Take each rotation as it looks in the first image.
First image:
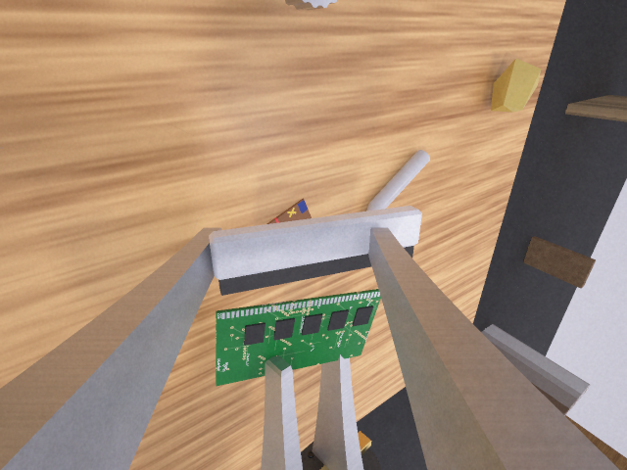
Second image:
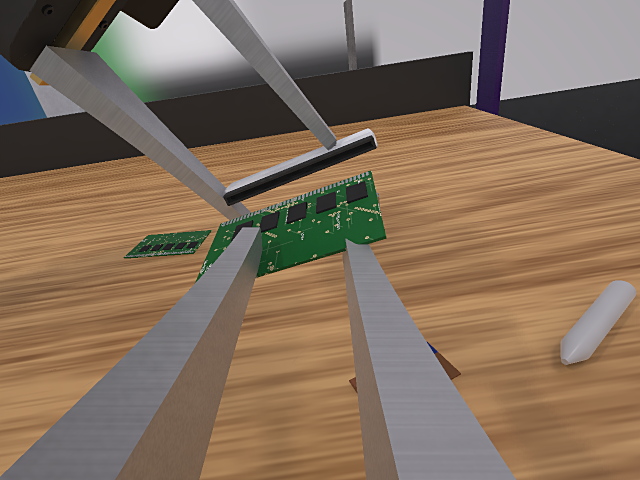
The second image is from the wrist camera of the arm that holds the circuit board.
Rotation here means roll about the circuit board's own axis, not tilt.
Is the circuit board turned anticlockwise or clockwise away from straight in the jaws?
clockwise

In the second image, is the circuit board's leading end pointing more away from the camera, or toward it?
away

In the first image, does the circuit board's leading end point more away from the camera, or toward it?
toward

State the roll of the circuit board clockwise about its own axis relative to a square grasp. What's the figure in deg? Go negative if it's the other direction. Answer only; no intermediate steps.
22
